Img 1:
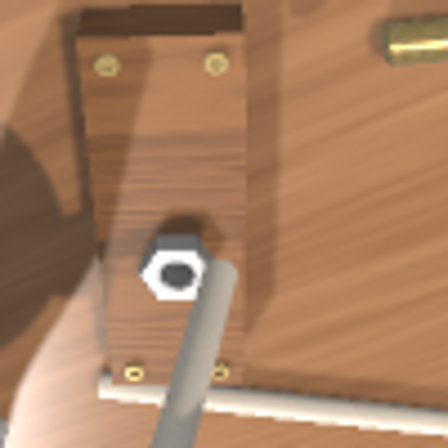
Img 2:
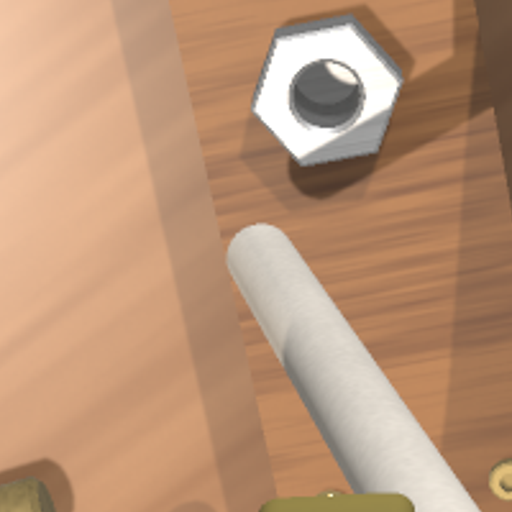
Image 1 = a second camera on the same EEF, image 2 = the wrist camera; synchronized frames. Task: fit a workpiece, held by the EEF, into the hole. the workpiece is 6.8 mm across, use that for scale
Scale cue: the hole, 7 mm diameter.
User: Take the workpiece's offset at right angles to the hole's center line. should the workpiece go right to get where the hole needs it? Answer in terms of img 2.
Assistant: yes

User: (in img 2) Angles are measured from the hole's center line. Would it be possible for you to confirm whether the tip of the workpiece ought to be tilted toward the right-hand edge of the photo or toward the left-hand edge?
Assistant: It ought to be tilted toward the right-hand edge.

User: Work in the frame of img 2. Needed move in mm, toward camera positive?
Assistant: 14 mm

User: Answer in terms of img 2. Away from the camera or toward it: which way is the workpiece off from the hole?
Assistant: away

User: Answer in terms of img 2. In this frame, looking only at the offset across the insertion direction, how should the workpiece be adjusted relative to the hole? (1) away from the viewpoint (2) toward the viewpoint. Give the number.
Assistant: 2

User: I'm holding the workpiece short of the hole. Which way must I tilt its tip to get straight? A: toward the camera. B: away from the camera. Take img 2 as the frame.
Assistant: A
